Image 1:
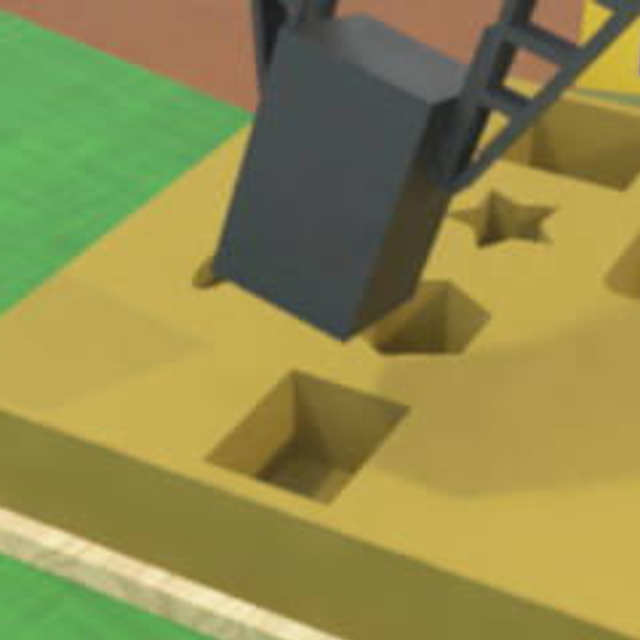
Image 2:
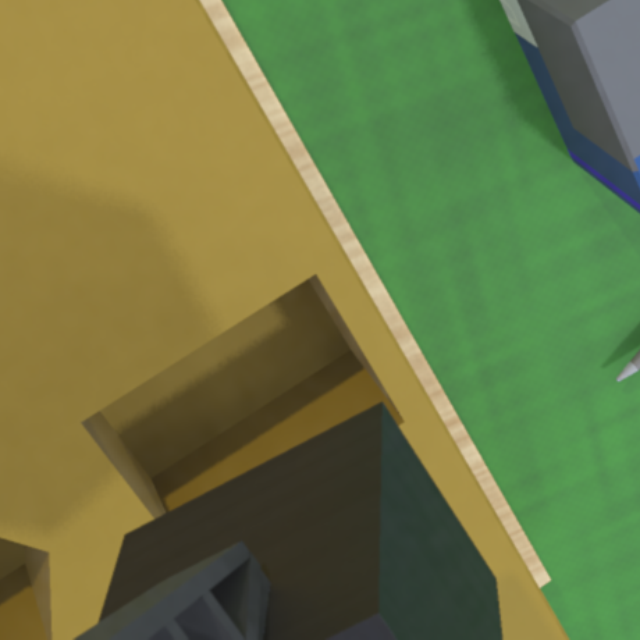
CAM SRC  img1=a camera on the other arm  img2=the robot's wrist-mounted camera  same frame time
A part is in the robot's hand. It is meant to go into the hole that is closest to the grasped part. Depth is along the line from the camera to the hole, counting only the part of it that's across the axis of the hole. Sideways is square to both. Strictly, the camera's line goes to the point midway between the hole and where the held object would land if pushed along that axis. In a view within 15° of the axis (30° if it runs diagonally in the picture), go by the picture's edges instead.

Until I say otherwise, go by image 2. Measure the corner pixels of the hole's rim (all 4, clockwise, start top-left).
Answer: (80, 422), (316, 273), (404, 421), (188, 563)
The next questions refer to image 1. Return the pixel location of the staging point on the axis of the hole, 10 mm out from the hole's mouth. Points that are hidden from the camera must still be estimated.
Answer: (308, 394)
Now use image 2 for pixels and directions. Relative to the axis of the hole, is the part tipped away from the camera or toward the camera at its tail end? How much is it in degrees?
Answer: Toward, 12°
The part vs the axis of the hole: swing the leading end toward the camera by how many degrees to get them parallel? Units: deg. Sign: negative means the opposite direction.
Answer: 12
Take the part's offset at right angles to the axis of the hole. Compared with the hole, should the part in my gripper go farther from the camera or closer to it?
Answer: It should go farther from the camera.
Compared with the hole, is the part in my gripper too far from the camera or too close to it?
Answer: It's too close to the camera.
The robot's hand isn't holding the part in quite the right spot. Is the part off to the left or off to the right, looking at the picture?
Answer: It's off to the left.
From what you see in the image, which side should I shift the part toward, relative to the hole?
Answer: The right
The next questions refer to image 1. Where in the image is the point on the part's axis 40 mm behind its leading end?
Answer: (387, 77)
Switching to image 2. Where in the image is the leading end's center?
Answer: (313, 556)
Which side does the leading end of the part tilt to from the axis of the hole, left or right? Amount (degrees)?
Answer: Right, 18°
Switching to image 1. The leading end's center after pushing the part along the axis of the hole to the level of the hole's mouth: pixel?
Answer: (319, 431)
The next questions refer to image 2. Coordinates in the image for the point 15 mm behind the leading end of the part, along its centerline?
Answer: (306, 627)
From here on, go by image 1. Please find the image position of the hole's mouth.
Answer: (309, 433)
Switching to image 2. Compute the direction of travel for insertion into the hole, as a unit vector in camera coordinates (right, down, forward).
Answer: [-0.41, -0.40, 0.82]
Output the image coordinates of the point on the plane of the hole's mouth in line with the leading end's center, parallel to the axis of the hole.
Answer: (236, 420)
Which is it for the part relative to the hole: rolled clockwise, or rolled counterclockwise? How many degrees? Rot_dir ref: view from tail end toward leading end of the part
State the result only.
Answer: Counterclockwise, 3°
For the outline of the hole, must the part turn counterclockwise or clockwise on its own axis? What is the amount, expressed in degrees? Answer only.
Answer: Clockwise, 3°
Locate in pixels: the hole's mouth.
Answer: (250, 422)
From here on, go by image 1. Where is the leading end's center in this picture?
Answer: (316, 285)
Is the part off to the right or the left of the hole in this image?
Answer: The right
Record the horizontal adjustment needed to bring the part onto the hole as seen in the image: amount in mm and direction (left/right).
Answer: 2 mm left
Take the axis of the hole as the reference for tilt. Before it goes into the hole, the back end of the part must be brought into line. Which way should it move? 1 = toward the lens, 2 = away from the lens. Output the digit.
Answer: 1
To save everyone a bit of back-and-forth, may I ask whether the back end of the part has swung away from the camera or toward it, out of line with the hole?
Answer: Away
